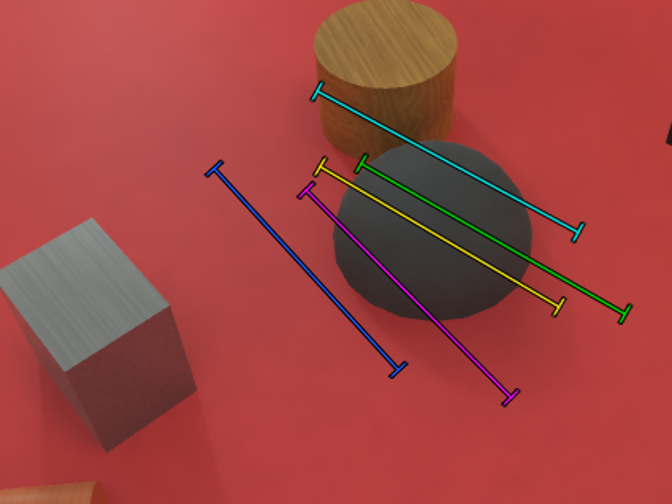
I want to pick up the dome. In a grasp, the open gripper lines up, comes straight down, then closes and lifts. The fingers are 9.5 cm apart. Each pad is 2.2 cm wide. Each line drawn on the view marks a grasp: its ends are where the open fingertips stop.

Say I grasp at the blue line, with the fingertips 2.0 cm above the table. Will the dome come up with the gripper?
No.
